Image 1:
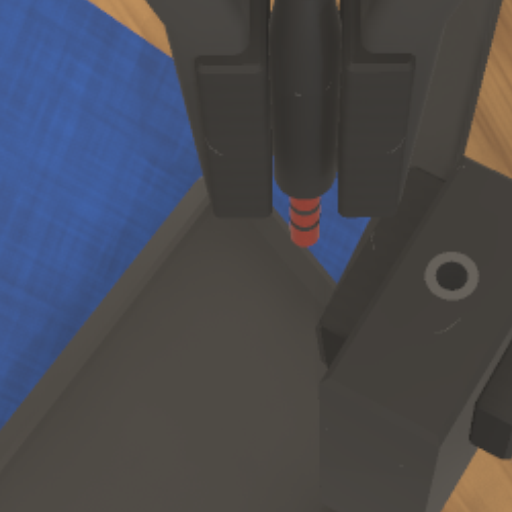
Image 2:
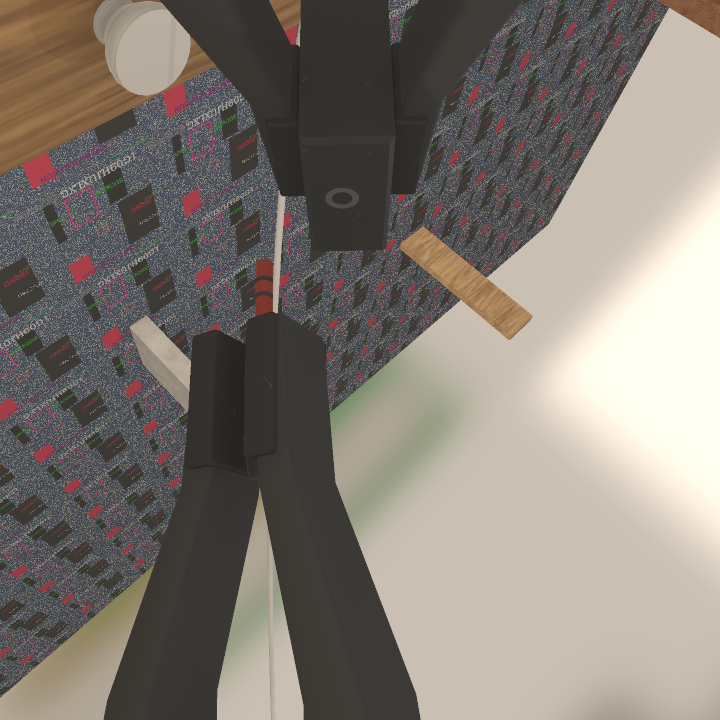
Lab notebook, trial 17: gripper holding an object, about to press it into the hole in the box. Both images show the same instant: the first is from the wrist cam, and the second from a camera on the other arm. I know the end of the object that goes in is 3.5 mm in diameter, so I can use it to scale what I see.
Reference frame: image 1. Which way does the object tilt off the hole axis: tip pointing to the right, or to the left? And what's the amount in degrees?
0.9° left

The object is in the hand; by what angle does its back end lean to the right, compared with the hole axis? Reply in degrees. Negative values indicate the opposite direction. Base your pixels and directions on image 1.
0.9

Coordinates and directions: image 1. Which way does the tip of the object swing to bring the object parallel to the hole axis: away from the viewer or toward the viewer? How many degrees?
0.8° toward
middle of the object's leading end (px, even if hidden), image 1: [304, 236]
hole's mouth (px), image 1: [451, 276]
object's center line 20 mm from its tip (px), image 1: [304, 140]
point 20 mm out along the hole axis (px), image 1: [468, 188]
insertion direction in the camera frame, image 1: [0.04, 0.27, 0.96]
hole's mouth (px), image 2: [342, 198]
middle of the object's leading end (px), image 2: [264, 261]
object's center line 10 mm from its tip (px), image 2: [264, 305]
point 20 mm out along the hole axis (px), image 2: [343, 287]
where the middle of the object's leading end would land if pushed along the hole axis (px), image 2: [266, 224]
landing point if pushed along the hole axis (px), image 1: [306, 273]
